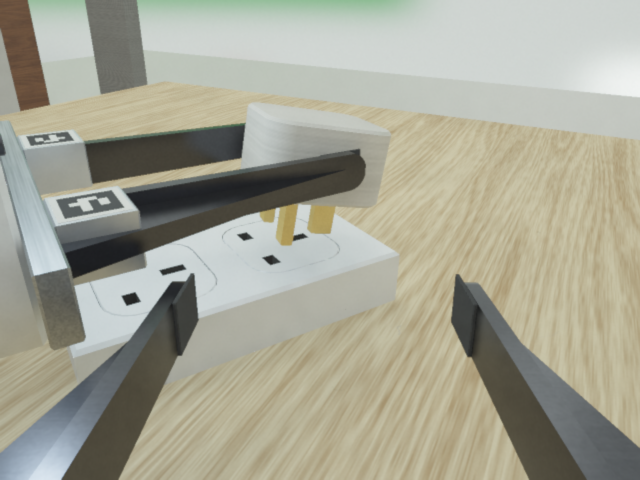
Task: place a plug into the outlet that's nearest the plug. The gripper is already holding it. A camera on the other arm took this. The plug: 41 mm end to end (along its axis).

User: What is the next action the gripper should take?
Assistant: Tilt the plug's top 9° left and 6° closer to the camera, pivoting on its lower end. Twist it 13° counterclockwise, as seen from its top. Shift the plug 0.73 cm left and 0.94 cm farther from the camera. Then guide it straight in.
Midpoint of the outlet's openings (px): [279, 241]
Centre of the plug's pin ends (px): [299, 231]
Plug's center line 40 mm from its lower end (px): [317, 120]
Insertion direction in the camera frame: [-0.02, 0.89, 0.45]
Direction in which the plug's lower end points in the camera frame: [-0.17, 0.93, 0.34]
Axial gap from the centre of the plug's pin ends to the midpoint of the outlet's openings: 0.88 cm
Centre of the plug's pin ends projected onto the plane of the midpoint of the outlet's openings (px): [299, 253]
